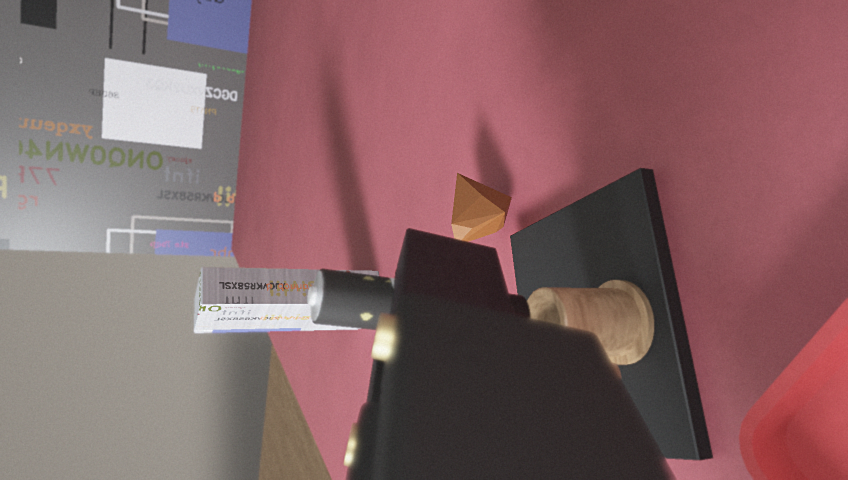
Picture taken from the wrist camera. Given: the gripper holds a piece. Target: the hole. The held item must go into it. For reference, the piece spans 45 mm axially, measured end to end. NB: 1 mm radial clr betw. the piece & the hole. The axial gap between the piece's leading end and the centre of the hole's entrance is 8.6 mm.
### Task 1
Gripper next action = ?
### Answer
Tilt the piece's back end 7° toward the bottom of the picture and 3° toward the viewer, pivoting on its tip. Shift the piece 1.0 mm toward the bottom of the picture and 3.0 mm away from the viewer. Then slide it straight in.
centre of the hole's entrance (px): (542, 323)
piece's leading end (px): (518, 319)
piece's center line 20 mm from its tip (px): (433, 309)
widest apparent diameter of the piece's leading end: 47 px
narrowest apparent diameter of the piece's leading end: 24 px
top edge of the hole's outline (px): (541, 295)
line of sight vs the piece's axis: 59°
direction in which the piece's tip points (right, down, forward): [0.92, 0.15, 0.36]
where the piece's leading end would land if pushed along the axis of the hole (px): (550, 318)
